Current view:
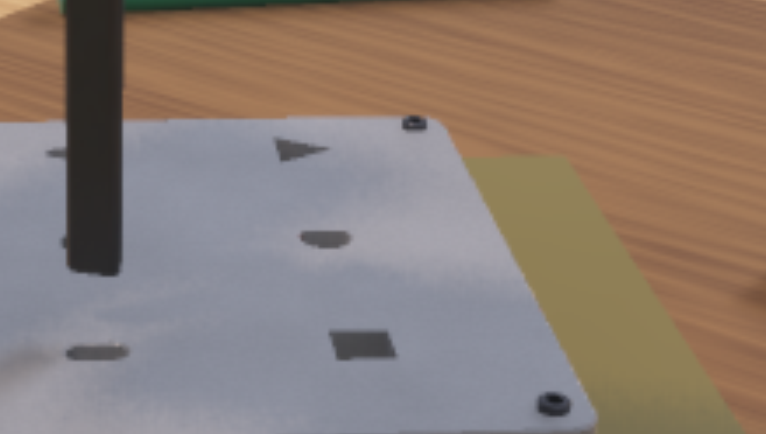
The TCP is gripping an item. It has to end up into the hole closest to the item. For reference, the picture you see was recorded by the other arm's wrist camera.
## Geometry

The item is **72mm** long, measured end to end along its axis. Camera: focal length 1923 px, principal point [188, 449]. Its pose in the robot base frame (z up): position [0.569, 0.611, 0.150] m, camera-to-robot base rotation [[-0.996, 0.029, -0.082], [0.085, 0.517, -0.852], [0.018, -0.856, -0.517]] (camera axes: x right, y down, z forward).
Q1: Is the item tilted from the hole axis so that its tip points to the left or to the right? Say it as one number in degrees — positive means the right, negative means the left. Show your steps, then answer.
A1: Tip at [94, 267]
30 mm back along its center line: [94, 68]
If it were straight, that would be at [92, 55]
The difference has a component of 1.5 px to the right
At about 7.87 px/mm, that's 1.5 / 7.87 = 0.2 mm
Its tail end leans asin(0.2 / 30) = 0° that way
Answer: 0

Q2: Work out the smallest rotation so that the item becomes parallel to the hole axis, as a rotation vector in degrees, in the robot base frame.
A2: [8, 0, 0]

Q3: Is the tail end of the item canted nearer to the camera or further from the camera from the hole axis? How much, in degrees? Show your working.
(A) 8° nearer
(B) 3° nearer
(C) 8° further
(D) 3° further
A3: If it were straight, the item would be seen about 64° from end-on
It's seen about 56° from end-on
Its tail end leans 64 - 56 = 8° nearer to the camera, so its tip points further from the camera
Answer: A

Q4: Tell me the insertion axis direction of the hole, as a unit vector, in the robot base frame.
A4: [0.00, 0.00, -1.00]

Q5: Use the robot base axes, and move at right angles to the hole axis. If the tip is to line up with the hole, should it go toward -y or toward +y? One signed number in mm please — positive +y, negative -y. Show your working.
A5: Move to the right ≈ 0.2 mm, along [-1.00, 0.04, 0.00]
Move further from the camera ≈ -7.1 mm, along [-0.04, -1.00, 0.00]
y: 0.2 × 0.04 + -7.1 × -1.0 = 7.1 mm
Answer: 7.1

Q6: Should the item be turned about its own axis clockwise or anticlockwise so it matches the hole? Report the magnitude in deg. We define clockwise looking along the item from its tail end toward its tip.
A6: Hard to tell from this view: probably between 9° anticlockwise and 39° anticlockwise. I'd look again from closer, or from another side.

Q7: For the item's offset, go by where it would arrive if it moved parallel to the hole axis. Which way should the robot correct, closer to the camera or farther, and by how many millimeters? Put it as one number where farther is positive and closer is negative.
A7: -7.1 mm

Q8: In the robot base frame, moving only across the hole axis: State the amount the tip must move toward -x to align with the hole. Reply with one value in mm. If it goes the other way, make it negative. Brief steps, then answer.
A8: Move to the right ≈ 0.2 mm, along [-1.00, 0.04, 0.00]
Move further from the camera ≈ -7.1 mm, along [-0.04, -1.00, 0.00]
x: 0.2 × -1.0 + -7.1 × -0.04 = 0.1 mm
Answer: -0.1

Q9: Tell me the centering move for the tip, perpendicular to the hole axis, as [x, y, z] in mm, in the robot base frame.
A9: [0.1, 7.1, 0.0]
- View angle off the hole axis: 62°
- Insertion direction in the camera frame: [-0.02, 0.86, 0.52]
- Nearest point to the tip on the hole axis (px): [96, 291]
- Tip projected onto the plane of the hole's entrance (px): [94, 326]
